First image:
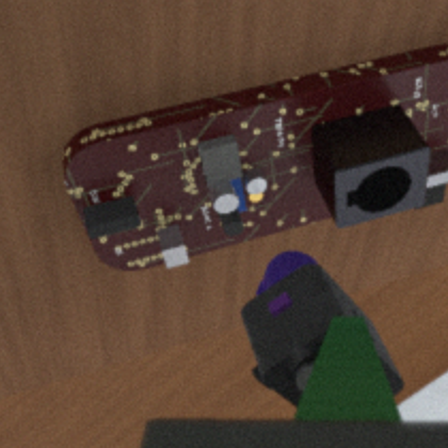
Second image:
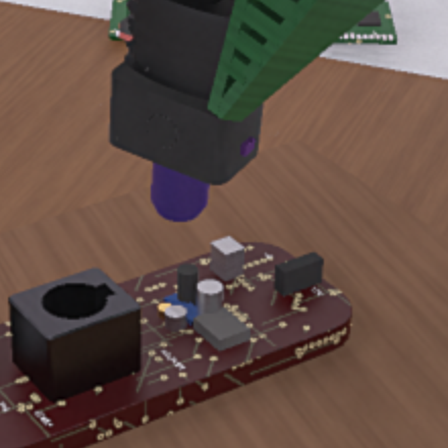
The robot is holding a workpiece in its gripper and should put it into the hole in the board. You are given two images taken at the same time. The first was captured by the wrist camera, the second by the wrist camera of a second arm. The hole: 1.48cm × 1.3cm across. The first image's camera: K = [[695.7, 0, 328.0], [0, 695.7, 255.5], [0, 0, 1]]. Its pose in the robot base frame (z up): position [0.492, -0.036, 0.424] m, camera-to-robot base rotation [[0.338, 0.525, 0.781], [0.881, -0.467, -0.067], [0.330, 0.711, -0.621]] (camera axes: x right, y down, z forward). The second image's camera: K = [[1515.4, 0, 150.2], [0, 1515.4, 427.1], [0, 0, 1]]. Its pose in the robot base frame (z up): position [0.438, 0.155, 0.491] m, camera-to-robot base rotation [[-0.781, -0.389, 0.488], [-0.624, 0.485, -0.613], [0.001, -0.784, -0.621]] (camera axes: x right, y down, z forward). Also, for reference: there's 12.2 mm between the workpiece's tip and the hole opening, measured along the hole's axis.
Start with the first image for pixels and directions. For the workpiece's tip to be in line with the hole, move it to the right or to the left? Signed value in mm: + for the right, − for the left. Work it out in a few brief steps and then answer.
Tip at (287, 268), hole at (383, 190)
Gap along the axis ≈ 12.2 mm
Pushed straight in, it lands at (270, 225)
Its miss has a component of 116.6 px to the left
Scale that way ≈ 4.79 px/mm
Offset = 116.6 / 4.79 = 24.3 mm
=> +24.3
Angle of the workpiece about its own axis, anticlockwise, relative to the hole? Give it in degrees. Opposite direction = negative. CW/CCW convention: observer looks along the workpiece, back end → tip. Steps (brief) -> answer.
Across its tip, its midline runs from (266, 282) to (309, 253)
Matched to the hole, that would run from (262, 275) to (312, 260)
So it's rolled about 26° anticlockwise
=> +26
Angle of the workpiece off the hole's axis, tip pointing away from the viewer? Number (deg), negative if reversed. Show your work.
If it were straight, the workpiece would be seen about 51° from end-on
It's seen about 46° from end-on
Its back end leans 51 - 46 = 5° toward the viewer, so its tip points away from the viewer
=> +5
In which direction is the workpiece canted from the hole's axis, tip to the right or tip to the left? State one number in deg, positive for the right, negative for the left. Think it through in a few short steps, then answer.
Tip at (287, 268)
10 mm back along its center line: (303, 303)
If it were straight, that would be at (303, 306)
The difference has a component of 1.7 px to the right
At about 5.37 px/mm, that's 1.7 / 5.37 = 0.3 mm
Its back end leans asin(0.3 / 10) = 2° that way, so its tip points to the left
=> -2
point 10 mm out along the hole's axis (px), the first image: (401, 222)
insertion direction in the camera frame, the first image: [-0.33, -0.71, 0.62]
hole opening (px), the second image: (74, 300)
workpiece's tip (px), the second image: (178, 208)
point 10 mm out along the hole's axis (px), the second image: (72, 257)
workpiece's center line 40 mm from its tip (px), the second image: (192, 24)
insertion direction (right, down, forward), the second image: [0.00, 0.78, 0.62]
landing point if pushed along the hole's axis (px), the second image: (177, 261)
